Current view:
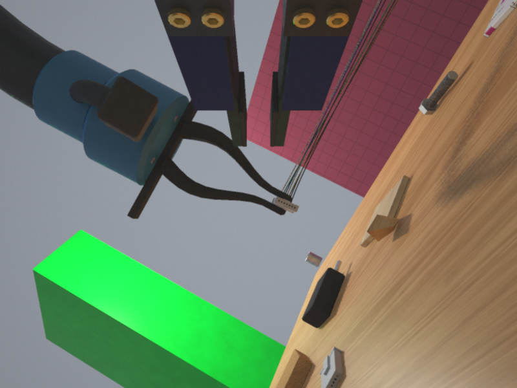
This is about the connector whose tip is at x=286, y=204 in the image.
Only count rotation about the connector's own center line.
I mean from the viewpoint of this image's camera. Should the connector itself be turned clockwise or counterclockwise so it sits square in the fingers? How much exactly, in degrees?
clockwise, 4 deg

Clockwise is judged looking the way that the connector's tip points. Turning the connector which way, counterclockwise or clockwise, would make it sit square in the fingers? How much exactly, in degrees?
counterclockwise, 4 deg

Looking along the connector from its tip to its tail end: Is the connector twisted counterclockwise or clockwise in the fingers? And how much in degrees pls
counterclockwise, 4 deg
